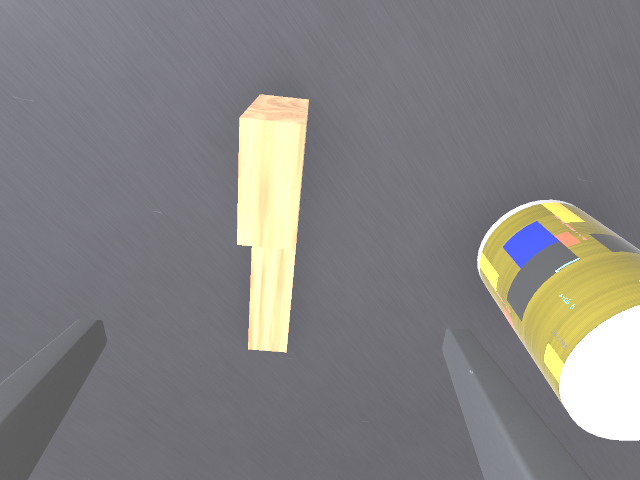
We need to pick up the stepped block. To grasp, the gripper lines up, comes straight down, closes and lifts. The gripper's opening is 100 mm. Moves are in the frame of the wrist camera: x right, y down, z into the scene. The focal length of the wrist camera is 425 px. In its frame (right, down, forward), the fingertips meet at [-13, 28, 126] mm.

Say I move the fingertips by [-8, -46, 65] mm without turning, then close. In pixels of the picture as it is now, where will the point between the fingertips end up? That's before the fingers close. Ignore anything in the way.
[273, 199]

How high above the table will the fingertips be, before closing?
62 mm

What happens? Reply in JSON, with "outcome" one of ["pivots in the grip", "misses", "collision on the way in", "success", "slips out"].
{"outcome": "success"}

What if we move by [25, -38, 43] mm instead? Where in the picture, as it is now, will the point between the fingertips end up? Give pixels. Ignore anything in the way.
[348, 213]

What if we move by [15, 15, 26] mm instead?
[324, 360]

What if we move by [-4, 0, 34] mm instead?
[274, 314]

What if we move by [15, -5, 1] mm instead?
[326, 318]
